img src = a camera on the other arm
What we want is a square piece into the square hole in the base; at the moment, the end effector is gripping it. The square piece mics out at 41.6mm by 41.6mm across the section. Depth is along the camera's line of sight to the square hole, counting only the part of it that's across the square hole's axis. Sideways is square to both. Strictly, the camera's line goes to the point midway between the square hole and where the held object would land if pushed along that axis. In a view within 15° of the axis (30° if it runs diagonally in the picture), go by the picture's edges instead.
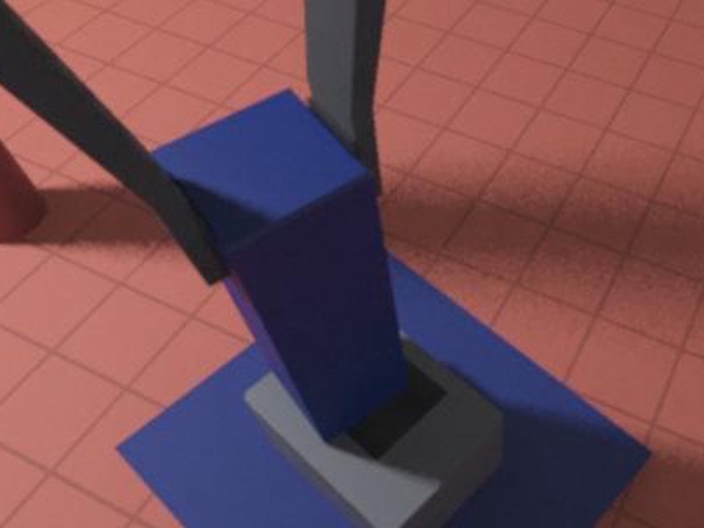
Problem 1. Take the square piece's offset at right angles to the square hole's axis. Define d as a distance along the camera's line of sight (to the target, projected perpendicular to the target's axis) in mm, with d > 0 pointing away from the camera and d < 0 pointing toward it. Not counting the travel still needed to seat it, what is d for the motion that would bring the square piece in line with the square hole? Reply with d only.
-12

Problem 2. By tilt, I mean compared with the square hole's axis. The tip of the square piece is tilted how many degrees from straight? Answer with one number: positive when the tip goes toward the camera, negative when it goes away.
-4°

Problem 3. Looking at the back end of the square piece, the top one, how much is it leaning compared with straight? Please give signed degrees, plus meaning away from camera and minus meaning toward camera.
-4°

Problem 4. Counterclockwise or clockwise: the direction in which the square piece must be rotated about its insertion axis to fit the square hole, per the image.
counterclockwise

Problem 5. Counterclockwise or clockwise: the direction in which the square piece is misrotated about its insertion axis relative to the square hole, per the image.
clockwise

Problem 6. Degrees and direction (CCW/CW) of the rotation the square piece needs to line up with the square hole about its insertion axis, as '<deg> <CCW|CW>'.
9 CCW

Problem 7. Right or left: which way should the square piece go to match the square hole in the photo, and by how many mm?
Right, 13 mm
